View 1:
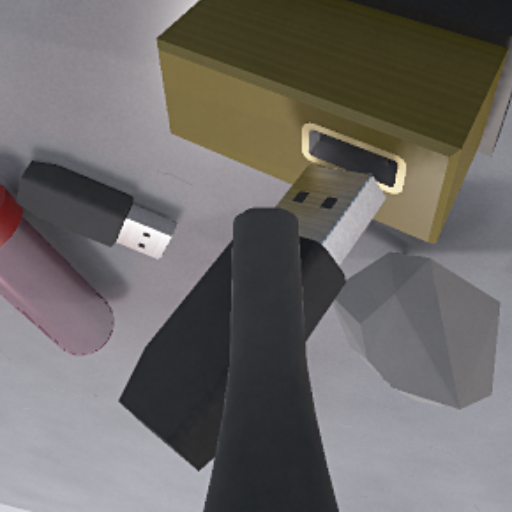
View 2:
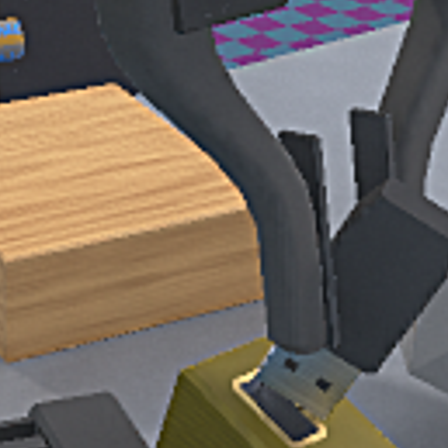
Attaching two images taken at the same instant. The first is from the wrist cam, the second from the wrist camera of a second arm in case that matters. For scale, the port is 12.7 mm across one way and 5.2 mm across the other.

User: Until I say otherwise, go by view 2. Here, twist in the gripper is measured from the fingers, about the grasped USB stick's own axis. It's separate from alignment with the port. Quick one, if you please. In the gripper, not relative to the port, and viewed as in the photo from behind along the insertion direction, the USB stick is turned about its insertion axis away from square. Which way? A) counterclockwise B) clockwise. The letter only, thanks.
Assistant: A
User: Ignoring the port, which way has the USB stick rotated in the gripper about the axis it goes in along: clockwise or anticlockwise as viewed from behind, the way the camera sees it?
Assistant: anticlockwise
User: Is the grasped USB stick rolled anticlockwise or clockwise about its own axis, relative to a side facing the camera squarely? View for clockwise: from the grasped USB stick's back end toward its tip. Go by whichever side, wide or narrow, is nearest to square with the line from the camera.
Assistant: Anticlockwise
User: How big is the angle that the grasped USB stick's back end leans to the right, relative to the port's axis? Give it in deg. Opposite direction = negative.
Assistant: 12
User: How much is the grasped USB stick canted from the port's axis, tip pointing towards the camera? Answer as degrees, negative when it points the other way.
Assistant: 4
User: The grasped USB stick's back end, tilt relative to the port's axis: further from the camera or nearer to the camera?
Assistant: Further
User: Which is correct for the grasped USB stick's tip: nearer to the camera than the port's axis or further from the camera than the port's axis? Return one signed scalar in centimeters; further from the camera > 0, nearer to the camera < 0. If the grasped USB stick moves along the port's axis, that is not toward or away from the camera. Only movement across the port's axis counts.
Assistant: 0.20
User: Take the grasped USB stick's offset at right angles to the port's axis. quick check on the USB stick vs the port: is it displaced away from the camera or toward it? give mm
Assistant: away from the camera, 2.0 mm
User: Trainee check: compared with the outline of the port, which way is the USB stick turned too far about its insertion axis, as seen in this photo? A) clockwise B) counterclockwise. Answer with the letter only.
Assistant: B
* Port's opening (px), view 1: (351, 158)
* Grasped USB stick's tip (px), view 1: (346, 180)
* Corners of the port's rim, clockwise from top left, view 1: (309, 127), (399, 162), (394, 188), (308, 154)
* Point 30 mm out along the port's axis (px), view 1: (233, 345)
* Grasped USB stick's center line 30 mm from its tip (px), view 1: (202, 372)
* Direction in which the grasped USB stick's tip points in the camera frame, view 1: [0.59, -0.65, 0.47]
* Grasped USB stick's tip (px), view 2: (292, 391)
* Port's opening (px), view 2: (279, 408)
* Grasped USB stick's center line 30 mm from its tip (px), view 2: (395, 248)
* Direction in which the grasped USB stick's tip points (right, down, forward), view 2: [-0.47, 0.69, 0.55]
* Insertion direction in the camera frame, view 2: [-0.27, 0.74, 0.62]
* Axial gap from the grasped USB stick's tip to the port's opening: 0.20 cm
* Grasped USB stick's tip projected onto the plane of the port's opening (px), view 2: (289, 401)
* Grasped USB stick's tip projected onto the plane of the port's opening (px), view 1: (352, 169)
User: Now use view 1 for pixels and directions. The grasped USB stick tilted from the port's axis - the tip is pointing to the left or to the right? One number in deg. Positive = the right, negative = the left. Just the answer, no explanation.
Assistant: 4
